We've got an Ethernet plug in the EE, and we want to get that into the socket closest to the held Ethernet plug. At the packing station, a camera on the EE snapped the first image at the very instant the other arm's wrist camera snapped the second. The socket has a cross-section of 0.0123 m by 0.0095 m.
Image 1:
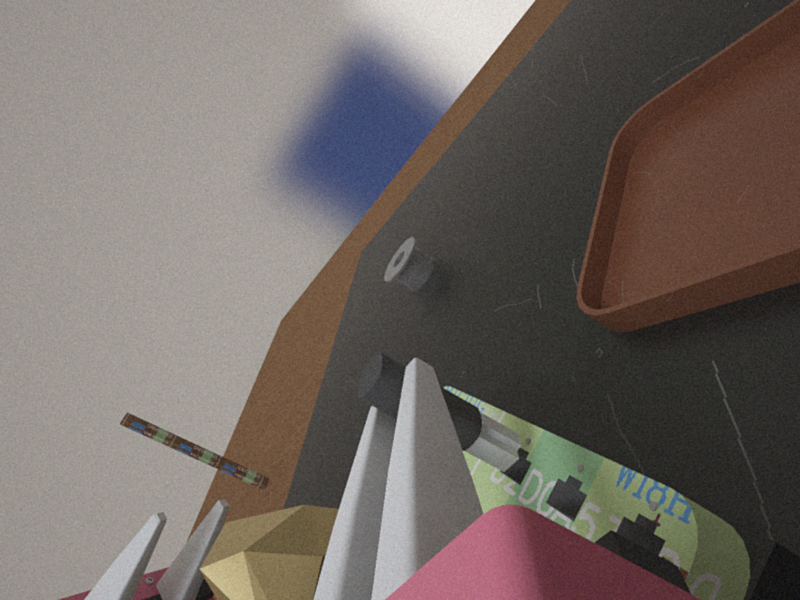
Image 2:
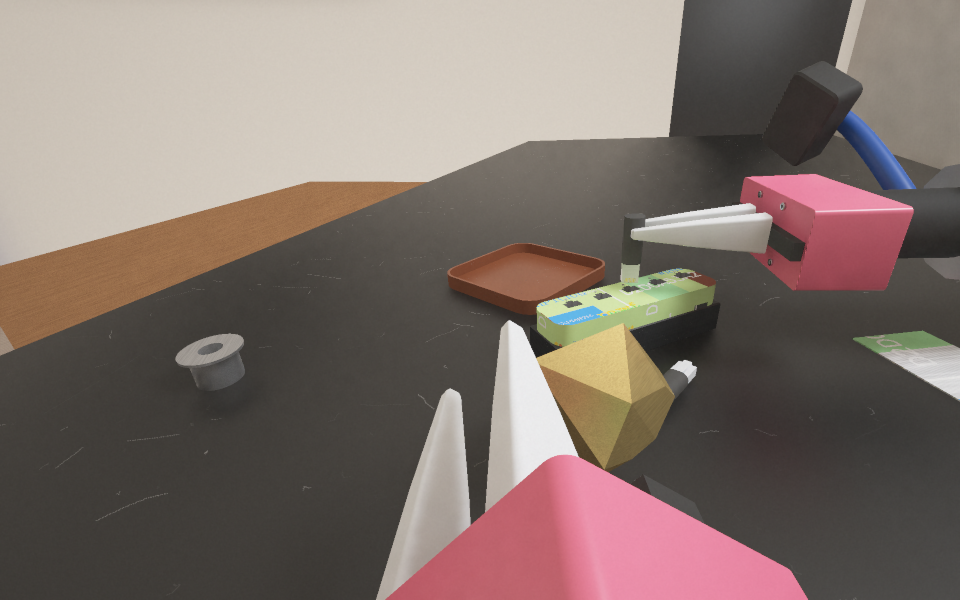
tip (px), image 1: [508, 451]
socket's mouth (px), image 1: [515, 467]
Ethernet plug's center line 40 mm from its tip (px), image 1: [398, 390]
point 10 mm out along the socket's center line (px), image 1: [489, 453]
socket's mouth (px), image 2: [630, 289]
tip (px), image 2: [629, 281]
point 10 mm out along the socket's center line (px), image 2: [632, 276]
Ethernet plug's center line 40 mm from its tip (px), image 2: [633, 229]
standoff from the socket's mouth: 5.1 mm
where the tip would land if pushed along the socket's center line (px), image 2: [628, 287]
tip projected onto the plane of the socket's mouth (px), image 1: [521, 458]
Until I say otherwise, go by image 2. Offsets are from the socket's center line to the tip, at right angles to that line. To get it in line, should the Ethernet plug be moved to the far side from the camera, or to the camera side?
To the camera side, 2.8 mm.
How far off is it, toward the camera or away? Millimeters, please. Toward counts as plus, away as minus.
-2.8 mm
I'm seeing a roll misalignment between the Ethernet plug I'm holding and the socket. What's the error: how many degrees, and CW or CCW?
32° CW
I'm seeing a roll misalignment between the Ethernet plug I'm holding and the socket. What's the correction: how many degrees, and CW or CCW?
32° CCW
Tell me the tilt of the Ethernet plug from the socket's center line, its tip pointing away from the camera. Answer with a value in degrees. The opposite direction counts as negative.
1
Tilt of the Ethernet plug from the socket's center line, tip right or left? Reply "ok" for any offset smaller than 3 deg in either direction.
ok
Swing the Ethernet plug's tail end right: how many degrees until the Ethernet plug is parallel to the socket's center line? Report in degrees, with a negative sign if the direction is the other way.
0
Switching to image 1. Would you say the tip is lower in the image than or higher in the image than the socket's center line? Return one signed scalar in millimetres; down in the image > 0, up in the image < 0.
-3.2
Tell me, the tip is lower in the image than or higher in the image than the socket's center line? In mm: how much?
higher, 3.2 mm
